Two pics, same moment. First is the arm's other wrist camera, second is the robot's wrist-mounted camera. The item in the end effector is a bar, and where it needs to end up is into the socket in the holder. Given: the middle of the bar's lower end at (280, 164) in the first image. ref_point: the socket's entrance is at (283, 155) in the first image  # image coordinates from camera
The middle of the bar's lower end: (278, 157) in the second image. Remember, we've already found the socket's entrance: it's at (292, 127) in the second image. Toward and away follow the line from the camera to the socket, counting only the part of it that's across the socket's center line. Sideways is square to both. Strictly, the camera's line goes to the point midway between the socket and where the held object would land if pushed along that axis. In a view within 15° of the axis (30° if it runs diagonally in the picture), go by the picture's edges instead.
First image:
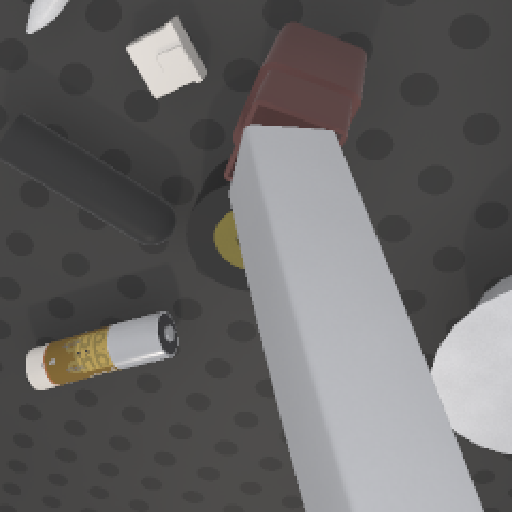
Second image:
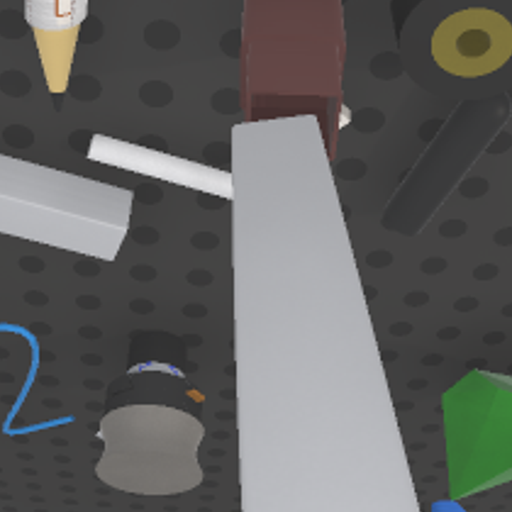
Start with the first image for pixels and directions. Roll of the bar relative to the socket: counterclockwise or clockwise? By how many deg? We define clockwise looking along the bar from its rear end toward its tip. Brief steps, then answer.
Across its tip, its midline runs from (236, 162) to (324, 166)
Matched to the socket, that would run from (237, 157) to (321, 171)
So it's rolled about 8° counterclockwise
=> Counterclockwise, 8°
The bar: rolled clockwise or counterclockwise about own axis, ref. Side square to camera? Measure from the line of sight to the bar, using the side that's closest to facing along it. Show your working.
Across its tip, its midline runs from (236, 162) to (324, 166)
Square to the camera, that would run from (236, 178) to (325, 150)
So it's rolled about 26° clockwise
=> Clockwise
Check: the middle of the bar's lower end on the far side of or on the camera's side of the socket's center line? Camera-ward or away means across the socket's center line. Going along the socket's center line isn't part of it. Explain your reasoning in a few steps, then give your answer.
The first image: tip at (280, 164), socket at (283, 155)
The second image: tip at (278, 157), socket at (292, 127)
Let g be the gap along the axis, d the offset away from the first image's camera, and s the offset to the right in the first image
s ≈ -0.1 mm
In the first image it looks 2.1 mm out along the axis: 0.47 g + 0.88 d = 2.1
In the second image it looks 7.3 mm out along the axis: 0.65 g - 0.05 d - 0.76 s = 7.3
Solving: g = 10.9 mm, d = -3.4 mm
=> Camera's side
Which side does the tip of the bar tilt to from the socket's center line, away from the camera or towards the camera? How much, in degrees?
Towards, 5°
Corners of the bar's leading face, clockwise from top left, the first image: (245, 124), (336, 130), (312, 200), (227, 198)
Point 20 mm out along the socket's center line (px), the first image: (271, 197)
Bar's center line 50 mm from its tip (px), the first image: (331, 331)
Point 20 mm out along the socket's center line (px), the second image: (293, 183)
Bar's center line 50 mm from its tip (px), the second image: (293, 267)
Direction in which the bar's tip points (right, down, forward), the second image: [-0.14, -0.64, 0.76]
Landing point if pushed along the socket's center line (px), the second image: (278, 128)
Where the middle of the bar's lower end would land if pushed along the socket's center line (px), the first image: (287, 143)
